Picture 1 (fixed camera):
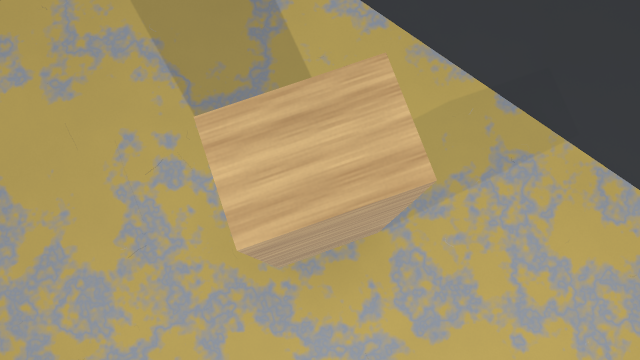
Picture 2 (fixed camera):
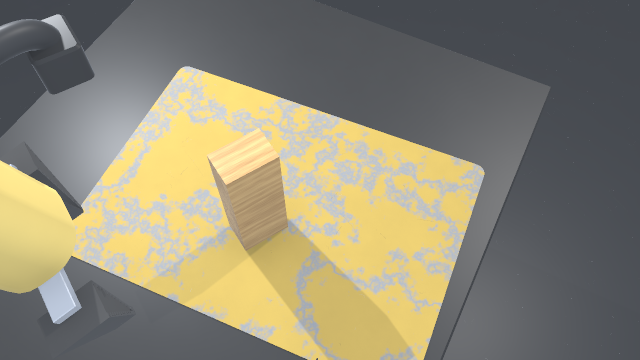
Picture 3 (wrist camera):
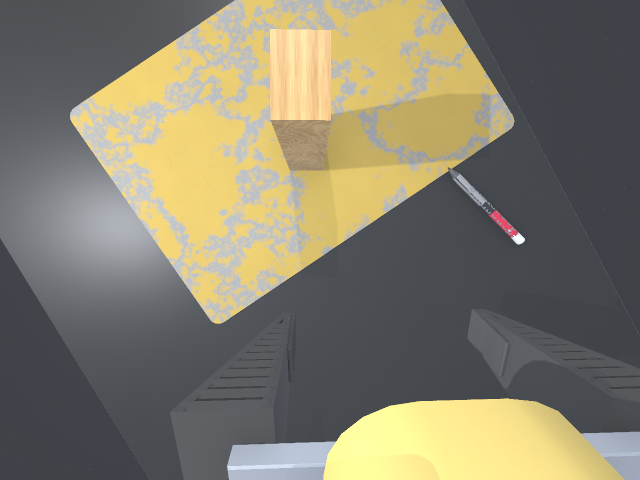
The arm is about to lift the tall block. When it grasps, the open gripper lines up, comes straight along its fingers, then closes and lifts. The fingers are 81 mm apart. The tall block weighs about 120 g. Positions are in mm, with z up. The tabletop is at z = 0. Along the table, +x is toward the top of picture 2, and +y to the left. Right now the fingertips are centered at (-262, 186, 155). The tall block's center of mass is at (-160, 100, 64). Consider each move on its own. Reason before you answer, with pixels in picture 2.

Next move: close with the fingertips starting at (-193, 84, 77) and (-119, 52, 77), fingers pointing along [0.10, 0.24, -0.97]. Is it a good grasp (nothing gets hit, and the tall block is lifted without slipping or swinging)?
Open fingertips: (266, 222) and (305, 148)
Their height above the table: 77 mm
Way in: clear.
The fingers overlap it by 24 mm from their tips.
They meet a corner or a slope.
That's too steep for friction to hold.
Answer: No

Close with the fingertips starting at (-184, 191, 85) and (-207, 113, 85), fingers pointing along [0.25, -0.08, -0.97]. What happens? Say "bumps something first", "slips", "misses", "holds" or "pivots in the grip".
Open fingertips: (139, 208) and (229, 233)
Their height above the table: 85 mm
Way in: clear.
Between the pads: nothing. They close 14 mm to the side of it.
Answer: misses

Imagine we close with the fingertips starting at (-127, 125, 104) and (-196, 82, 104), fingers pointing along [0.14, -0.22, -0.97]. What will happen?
Open fingertips: (219, 139) and (265, 210)
Their height above the table: 104 mm
Way in: clear.
The fingers overlap it by 28 mm from their tips.
Width at the pads: 32 mm
Once gripped, the pads press on it head-on.
Weight: about 120 g
Center of mass: (251, 194)
The pads can hold that.
Answer: It's held firmly, and lifts cleanly.

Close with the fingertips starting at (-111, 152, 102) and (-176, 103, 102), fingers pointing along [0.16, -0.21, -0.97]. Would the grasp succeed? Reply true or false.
Open fingertips: (191, 126) and (241, 190)
Their height above the table: 102 mm
Way in: a finger hits the tall block at (226, 185).
Answer: false

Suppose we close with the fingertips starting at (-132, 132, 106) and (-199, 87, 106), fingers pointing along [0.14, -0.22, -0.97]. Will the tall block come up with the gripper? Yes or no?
Open fingertips: (211, 143) and (259, 213)
Their height above the table: 106 mm
Way in: clear.
The fingers overlap it by 26 mm from their tips.
Width at the pads: 32 mm
Once gripped, the pads press on it head-on.
Weight: about 120 g
Center of mass: (251, 194)
The pads can hold that.
Answer: Yes

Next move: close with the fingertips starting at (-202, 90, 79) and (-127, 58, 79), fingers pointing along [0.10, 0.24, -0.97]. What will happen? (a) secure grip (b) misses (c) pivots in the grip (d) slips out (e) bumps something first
Open fingertips: (258, 230) and (298, 155)
Their height above the table: 79 mm
Way in: clear.
The fingers overlap it by 31 mm from their tips.
They meet a corner or a slope.
That's too steep for friction to hold.
Answer: d
